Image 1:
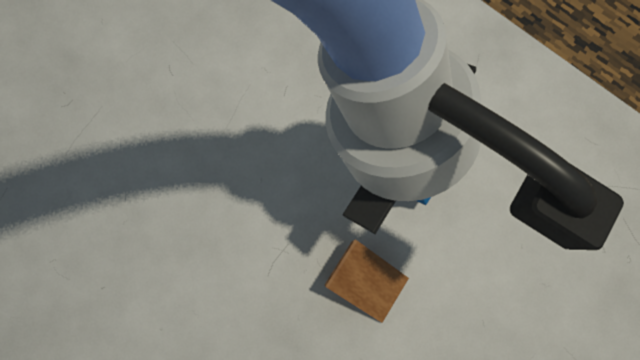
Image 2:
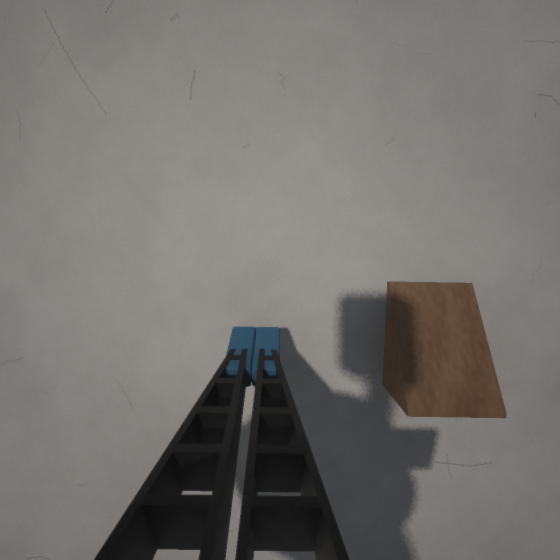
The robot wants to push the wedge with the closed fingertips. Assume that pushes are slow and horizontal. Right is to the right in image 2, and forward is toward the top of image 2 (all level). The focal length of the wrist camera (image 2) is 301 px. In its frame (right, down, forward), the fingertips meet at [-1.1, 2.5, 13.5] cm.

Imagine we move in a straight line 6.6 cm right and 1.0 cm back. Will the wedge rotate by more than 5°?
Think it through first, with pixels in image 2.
The push goes from [256, 334] to [403, 355].
In image 2, it goes mostly right.
The center of mass is at [434, 355]. Projected to the push's height, it's at [439, 358].
The push's line passes through the center of mass.
Pushing right, through the center of mass, slides it with almost no turn.
Answer: No.

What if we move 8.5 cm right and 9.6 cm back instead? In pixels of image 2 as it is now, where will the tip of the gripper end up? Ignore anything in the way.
[436, 533]
